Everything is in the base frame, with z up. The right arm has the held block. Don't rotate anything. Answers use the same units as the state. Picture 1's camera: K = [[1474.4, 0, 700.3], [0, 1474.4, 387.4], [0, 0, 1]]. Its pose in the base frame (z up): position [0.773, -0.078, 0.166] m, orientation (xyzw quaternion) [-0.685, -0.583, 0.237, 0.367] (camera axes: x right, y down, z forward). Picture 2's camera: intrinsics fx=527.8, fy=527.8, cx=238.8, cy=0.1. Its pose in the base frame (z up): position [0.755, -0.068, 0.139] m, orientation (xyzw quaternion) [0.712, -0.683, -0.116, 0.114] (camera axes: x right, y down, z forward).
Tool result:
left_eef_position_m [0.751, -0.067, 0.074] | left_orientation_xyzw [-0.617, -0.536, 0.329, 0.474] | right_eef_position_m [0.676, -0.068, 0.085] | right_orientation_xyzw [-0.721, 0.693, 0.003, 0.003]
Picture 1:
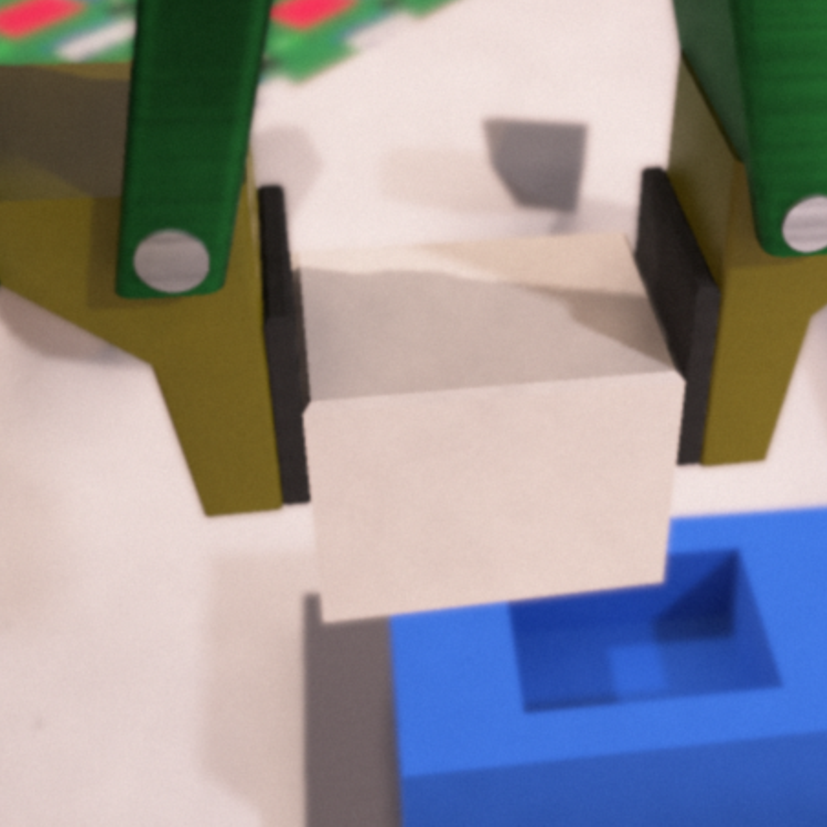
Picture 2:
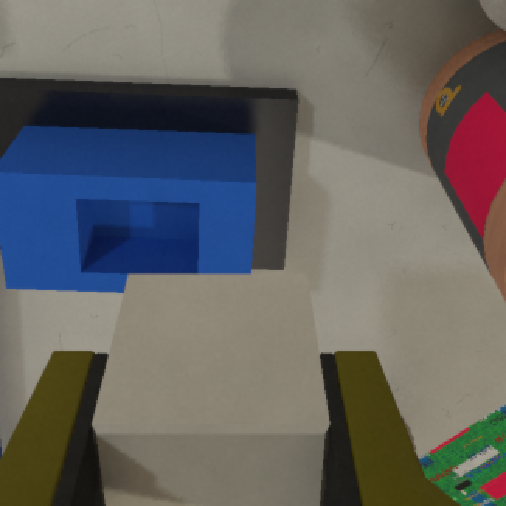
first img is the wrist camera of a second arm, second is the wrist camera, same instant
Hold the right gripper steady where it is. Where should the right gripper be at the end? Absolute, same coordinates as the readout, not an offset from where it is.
[0.676, -0.068, 0.085]

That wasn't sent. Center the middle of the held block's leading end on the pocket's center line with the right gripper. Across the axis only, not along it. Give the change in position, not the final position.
[-0.024, 0.022, 0.000]
